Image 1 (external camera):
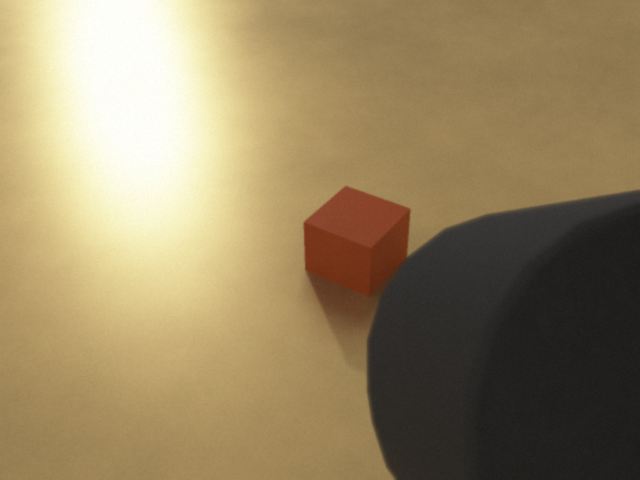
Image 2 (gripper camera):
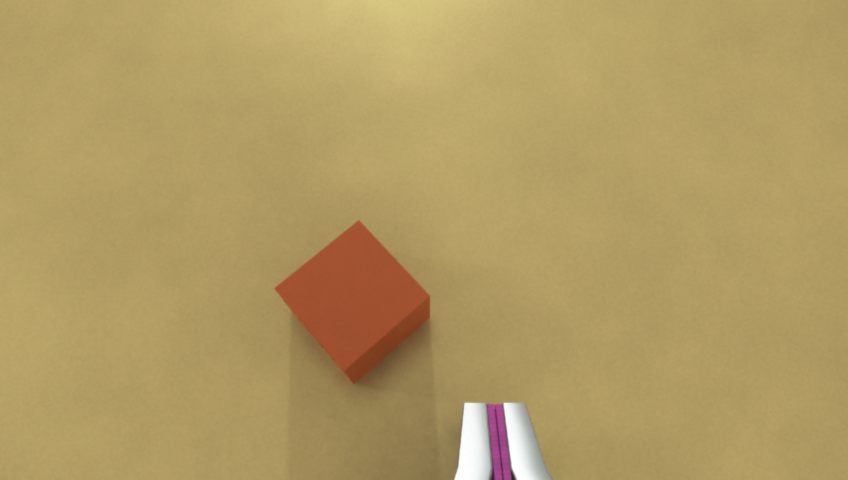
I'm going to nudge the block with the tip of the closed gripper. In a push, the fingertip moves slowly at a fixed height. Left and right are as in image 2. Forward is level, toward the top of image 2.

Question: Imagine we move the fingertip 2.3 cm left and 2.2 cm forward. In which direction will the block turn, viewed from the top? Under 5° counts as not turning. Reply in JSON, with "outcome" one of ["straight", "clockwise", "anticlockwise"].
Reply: {"outcome": "straight"}

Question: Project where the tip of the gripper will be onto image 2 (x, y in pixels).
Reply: [385, 331]

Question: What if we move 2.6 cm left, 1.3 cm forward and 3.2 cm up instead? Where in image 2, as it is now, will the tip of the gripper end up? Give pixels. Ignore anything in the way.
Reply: [356, 337]
